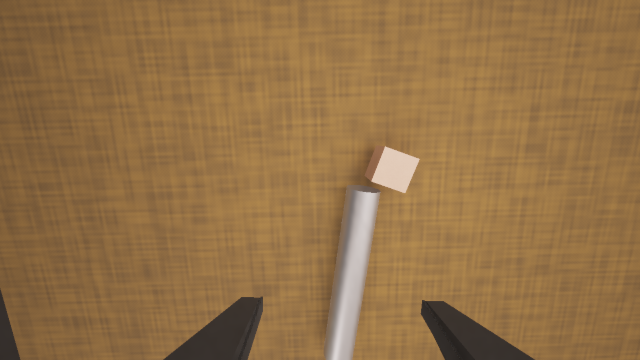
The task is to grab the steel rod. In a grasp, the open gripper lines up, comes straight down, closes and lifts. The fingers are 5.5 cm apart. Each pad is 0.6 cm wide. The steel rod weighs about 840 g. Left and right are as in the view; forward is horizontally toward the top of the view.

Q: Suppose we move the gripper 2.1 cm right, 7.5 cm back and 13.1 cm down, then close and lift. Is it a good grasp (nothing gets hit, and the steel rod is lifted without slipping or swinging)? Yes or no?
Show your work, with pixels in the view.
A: Open fingertips: (320, 280) and (379, 281)
Their height above the table: 1.1 cm
Way in: clear.
The fingers overlap it by 1.7 cm from their tips.
Width at the pads: 2.9 cm
Once gripped, the pads press on it about 5° from head-on.
Weight: about 840 g
Center of mass: (349, 276), 0.7 cm horizontally from the middle of where it's gripped
The pads can hold that.
Answer: Yes
